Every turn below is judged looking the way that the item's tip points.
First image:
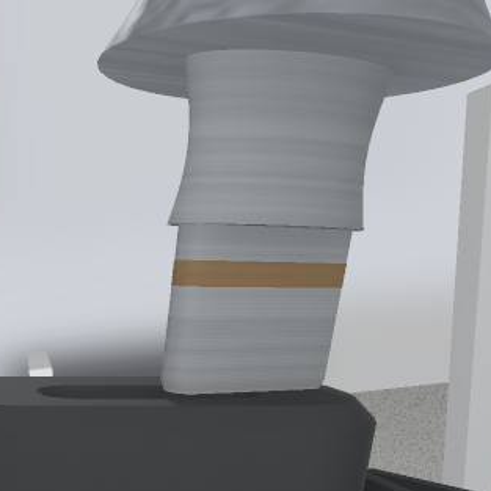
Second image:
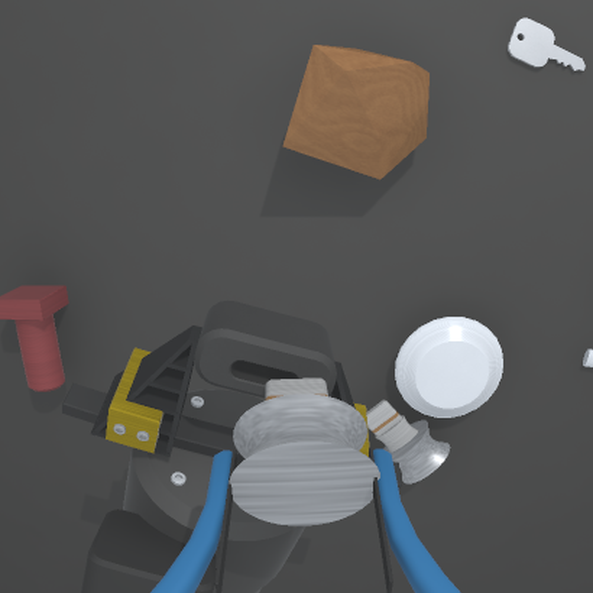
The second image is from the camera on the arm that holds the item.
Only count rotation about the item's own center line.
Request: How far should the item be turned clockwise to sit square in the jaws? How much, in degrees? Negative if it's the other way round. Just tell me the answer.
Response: 0
